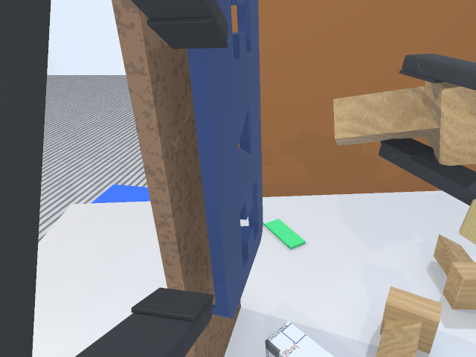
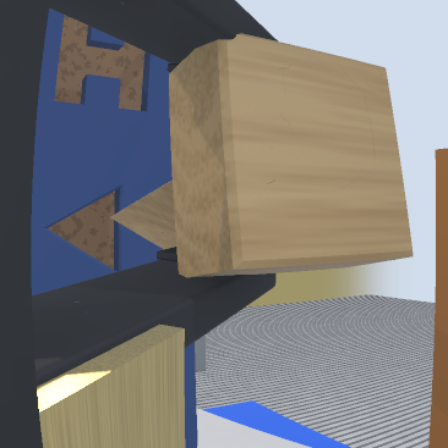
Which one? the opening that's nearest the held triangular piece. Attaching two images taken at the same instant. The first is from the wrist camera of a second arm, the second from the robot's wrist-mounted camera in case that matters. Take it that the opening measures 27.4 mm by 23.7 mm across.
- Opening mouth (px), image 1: [246, 135]
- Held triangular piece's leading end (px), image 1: [335, 127]
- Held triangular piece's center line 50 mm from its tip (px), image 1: [449, 114]
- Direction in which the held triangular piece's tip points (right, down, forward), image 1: [-0.94, 0.07, 0.33]
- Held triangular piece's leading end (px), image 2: [166, 218]
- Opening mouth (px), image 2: [96, 229]
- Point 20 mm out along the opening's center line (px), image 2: [113, 231]
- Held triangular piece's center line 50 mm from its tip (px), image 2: [280, 168]
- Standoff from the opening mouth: 44.4 mm
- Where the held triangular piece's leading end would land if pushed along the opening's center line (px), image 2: [115, 217]
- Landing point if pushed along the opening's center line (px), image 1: [249, 124]

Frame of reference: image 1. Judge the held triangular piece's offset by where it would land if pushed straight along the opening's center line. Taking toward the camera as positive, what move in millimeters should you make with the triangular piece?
4.7 mm

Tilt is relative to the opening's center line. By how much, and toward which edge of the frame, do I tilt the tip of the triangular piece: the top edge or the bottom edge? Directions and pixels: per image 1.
9° toward the top edge

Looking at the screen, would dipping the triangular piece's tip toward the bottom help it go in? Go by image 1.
No

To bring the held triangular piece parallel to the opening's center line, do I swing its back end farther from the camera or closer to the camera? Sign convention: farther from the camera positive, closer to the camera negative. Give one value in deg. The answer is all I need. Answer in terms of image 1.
3
